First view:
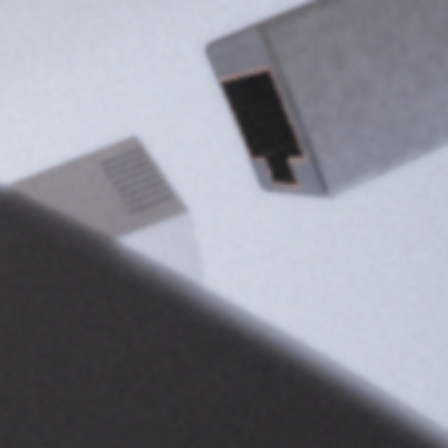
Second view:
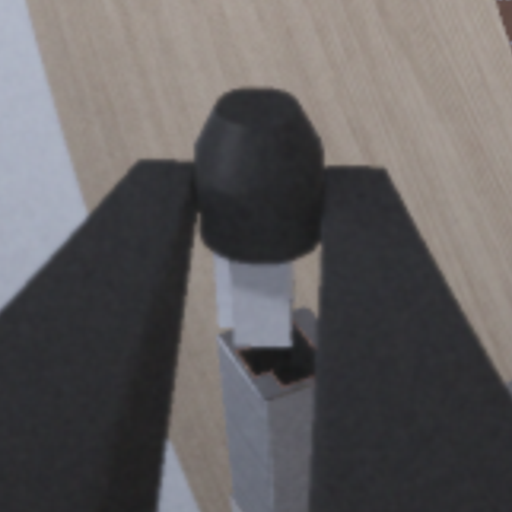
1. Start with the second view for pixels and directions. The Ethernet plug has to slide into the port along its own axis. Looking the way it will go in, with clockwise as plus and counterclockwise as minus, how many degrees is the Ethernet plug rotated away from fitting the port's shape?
+29.7°

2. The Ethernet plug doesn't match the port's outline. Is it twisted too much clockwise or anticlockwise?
clockwise

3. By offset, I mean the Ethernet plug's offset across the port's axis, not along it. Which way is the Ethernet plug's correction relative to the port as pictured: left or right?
Right

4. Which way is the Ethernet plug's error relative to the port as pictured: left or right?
Left

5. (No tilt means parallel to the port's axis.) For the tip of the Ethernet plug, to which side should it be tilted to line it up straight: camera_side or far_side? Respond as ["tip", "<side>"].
["tip", "far_side"]

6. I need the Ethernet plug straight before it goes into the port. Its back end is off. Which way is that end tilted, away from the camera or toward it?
Away from the camera.

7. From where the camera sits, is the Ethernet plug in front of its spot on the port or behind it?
in front

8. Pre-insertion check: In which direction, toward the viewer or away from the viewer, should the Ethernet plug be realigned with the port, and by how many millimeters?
Away from the viewer, 2.8 mm
